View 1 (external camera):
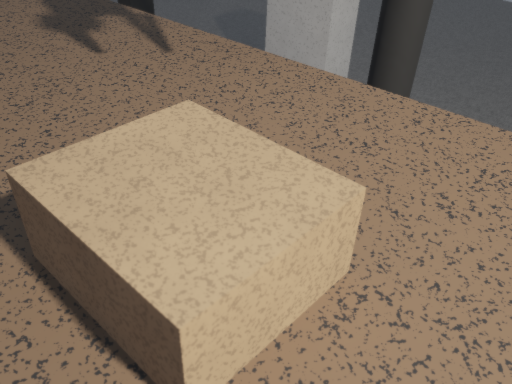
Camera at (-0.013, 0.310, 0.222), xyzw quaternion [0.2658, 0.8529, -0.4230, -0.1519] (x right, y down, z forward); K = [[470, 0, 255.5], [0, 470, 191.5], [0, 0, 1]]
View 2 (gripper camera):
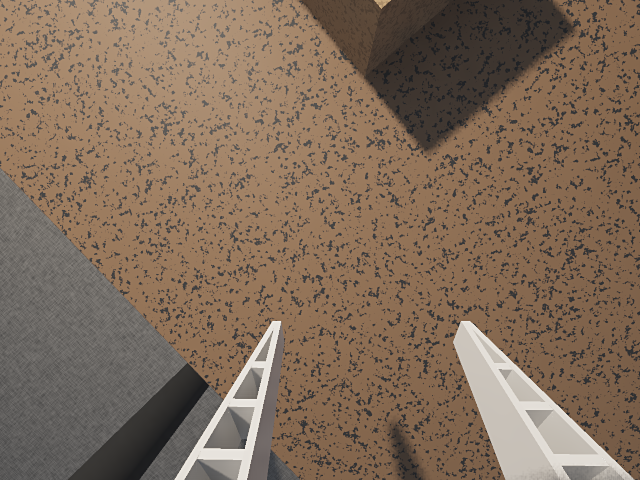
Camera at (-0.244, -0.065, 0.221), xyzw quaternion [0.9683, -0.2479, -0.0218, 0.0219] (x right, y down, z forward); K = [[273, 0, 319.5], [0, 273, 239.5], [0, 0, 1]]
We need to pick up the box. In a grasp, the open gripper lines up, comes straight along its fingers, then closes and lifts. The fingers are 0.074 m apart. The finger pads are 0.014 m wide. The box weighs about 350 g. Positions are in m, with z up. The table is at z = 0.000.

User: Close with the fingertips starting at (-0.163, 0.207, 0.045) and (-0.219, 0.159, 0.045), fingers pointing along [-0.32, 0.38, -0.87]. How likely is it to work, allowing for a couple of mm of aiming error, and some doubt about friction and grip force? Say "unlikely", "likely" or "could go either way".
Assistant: unlikely
